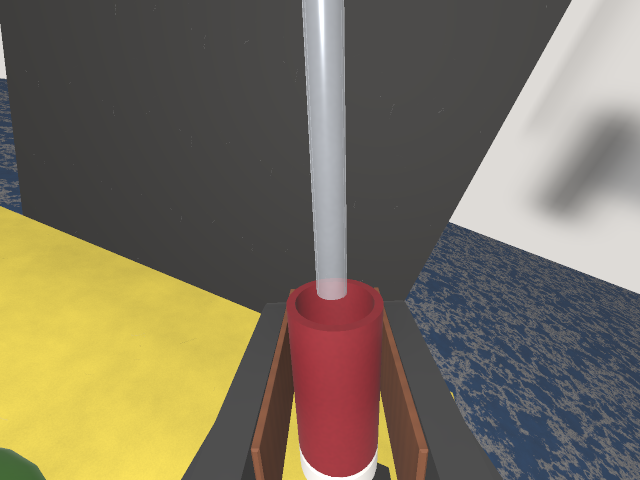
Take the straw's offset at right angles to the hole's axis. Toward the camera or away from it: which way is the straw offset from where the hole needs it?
Toward
